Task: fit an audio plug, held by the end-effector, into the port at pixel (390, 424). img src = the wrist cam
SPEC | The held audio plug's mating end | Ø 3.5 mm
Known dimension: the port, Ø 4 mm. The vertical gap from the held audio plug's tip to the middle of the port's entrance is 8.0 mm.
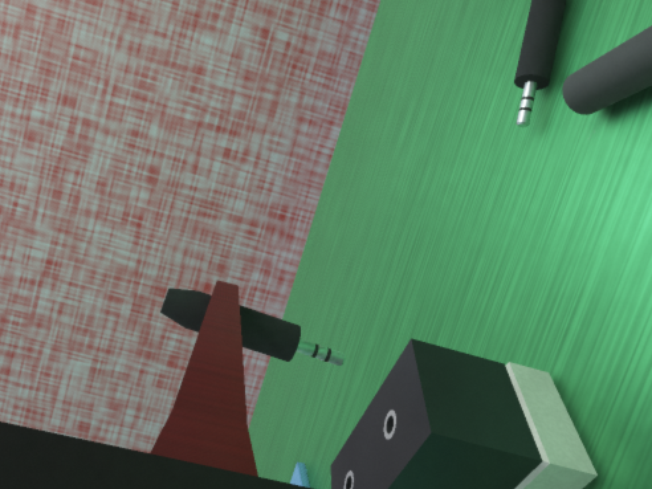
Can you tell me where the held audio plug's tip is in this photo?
[343, 360]
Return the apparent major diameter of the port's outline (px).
18
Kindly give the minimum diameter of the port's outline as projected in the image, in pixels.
7
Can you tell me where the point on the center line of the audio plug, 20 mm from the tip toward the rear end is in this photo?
[271, 336]
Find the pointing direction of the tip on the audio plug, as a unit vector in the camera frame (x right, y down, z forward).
[0.93, 0.34, 0.15]
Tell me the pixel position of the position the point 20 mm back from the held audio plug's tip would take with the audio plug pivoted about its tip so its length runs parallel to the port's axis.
[269, 340]
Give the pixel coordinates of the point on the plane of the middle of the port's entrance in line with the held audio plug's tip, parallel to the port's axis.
[372, 368]
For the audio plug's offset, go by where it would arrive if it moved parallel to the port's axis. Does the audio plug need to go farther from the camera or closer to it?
Closer to the camera, by 18.5 mm.
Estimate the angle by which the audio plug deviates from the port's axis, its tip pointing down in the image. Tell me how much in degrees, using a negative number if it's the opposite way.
3
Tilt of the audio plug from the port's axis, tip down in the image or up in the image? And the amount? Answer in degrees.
3° down
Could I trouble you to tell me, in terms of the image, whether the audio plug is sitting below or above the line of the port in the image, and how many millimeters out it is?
Above, 11.8 mm
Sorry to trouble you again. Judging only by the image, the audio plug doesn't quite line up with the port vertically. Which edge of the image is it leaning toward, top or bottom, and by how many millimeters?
Top, 11.8 mm
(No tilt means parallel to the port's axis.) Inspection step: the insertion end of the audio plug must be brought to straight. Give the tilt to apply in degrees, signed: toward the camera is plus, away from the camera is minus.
4°
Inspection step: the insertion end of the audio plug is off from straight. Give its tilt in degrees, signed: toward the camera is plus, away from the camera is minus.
-4°
